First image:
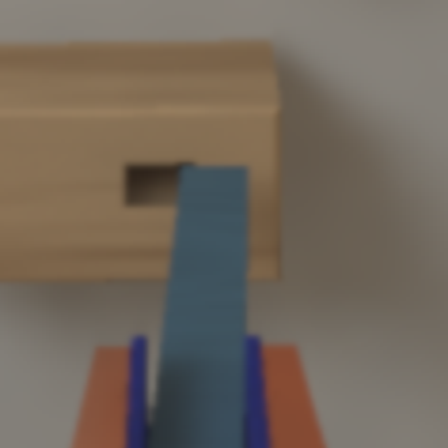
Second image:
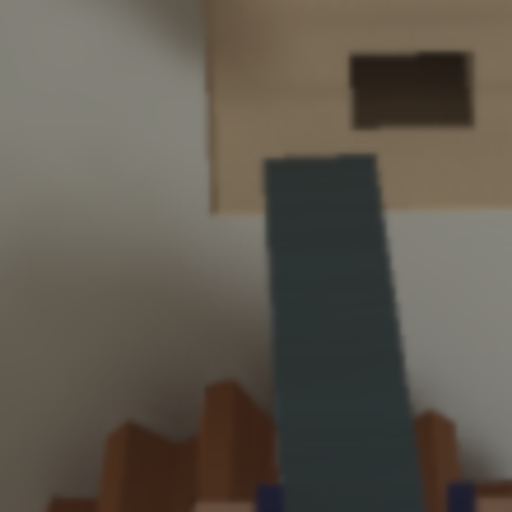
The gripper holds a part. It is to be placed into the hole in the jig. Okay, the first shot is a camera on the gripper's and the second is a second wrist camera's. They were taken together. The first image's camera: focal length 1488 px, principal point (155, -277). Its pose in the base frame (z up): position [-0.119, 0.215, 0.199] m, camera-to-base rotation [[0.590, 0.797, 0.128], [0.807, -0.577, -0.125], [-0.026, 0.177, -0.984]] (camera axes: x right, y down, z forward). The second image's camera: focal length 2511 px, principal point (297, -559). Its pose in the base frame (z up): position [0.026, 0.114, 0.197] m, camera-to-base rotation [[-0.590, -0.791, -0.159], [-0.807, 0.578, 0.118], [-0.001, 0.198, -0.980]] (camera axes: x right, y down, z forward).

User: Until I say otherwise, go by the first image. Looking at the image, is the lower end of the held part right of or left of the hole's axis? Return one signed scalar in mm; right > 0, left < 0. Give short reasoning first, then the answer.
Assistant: Tip at (215, 185), hole at (159, 185)
Gap along the axis ≈ 7.3 mm
Pushed straight in, it lands at (214, 157)
Its miss has a component of 54.2 px right
Scale that way ≈ 7.87 px/mm
Offset = 54.2 / 7.87 = 6.9 mm
Answer: 6.9
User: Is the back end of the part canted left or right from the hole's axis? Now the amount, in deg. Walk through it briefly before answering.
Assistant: Tip at (215, 185)
30 mm back along its center line: (206, 316)
If it were straight, that would be at (219, 326)
The difference has a component of 12.7 px left
At about 9.81 px/mm, that's 12.7 / 9.81 = 1.3 mm
Its back end leans asin(1.3 / 30) = 2° that way, so its tip points right
Answer: left, 2°
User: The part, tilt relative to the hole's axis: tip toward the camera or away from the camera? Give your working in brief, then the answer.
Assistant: If it were straight, the part would be seen about 28° from end-on
It's seen about 25° from end-on
Its back end leans 28 - 25 = 3° toward the camera, so its tip points away from the camera
Answer: away
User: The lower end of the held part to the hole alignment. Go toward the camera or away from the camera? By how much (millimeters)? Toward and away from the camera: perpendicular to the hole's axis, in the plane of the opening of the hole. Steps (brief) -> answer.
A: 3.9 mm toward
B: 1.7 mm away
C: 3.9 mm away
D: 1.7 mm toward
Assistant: The first image: tip at (215, 185), hole at (159, 185)
The second image: tip at (320, 186), hole at (412, 90)
Let g be the gap along the axis, d the offset away from the first image's camera, and s the offset to the right in the first image
s ≈ 6.9 mm
In the first image it looks -0.3 mm out along the axis: 0.46 g + 0.89 d - 0.03 s = -0.3
In the second image it looks 6.1 mm out along the axis: 0.44 g - 0.89 d - 0.09 s = 6.1
Solving: g = 7.4 mm, d = -3.9 mm
Answer: C
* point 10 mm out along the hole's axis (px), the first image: (157, 224)
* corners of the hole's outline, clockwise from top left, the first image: (123, 163), (195, 162), (196, 206), (124, 207)
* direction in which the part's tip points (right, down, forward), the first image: [0.07, -0.14, 0.99]
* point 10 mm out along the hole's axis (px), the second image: (418, 154)
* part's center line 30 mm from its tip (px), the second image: (345, 446)
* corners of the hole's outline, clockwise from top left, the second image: (349, 53), (473, 51), (474, 127), (351, 129)
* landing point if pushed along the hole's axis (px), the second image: (319, 138)
